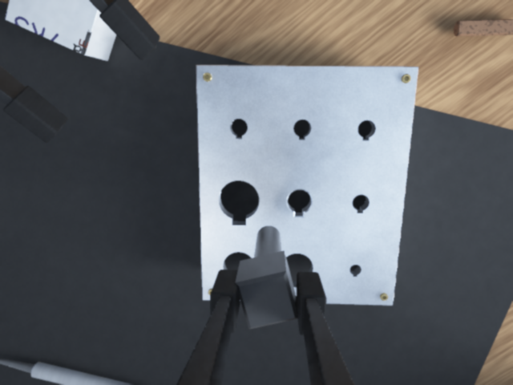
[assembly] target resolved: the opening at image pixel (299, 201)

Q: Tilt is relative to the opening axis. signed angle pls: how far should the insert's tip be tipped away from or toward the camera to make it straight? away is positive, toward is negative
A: -3°
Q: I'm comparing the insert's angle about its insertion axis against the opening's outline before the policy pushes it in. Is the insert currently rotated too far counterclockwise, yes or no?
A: Yes.
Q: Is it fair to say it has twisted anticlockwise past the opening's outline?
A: Yes
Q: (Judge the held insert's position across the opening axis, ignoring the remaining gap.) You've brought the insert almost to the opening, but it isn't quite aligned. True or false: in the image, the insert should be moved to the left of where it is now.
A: False
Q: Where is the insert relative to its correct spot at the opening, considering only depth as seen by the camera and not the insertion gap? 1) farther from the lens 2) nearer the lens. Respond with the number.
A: 1
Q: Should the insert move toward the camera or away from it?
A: toward
